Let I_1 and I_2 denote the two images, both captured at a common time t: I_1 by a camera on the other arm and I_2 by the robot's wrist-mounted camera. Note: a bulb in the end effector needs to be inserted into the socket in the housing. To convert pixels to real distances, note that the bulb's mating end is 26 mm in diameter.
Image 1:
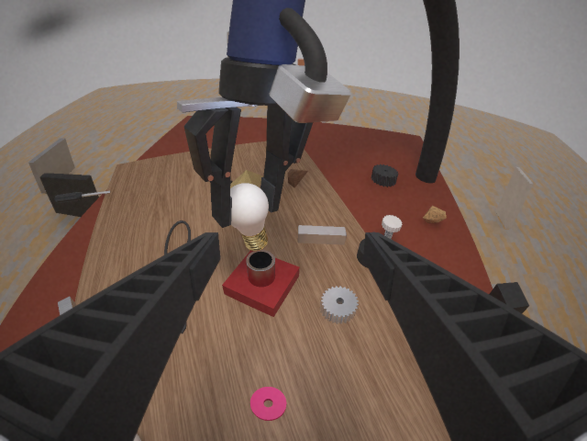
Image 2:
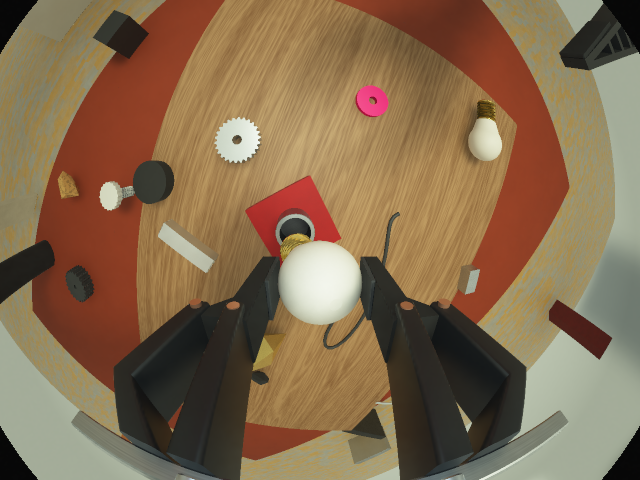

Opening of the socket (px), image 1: x=260, y=259
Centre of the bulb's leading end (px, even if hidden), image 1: x=256, y=242
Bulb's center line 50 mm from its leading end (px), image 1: x=246, y=209
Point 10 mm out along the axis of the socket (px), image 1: x=260, y=253
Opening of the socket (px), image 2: x=295, y=233
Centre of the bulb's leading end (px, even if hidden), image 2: x=296, y=249
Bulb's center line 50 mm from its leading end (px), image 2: x=317, y=279
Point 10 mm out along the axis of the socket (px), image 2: x=295, y=236
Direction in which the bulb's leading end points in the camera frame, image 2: [-0.32, -0.29, 0.90]
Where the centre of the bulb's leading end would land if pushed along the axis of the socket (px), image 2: x=295, y=240
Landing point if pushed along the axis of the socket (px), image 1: x=257, y=256

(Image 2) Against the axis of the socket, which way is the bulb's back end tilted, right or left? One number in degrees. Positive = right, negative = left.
11

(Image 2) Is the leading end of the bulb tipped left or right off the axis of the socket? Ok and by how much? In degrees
Left, 11°

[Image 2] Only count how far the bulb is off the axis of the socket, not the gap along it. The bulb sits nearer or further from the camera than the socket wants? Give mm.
Further, 6 mm.

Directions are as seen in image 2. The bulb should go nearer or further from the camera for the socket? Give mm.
Nearer, 6 mm.

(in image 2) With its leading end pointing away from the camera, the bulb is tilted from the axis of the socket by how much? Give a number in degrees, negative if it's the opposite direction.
-1

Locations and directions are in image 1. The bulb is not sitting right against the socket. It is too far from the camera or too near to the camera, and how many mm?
Too far from the camera, by 5 mm.

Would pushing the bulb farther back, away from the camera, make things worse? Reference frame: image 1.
Yes
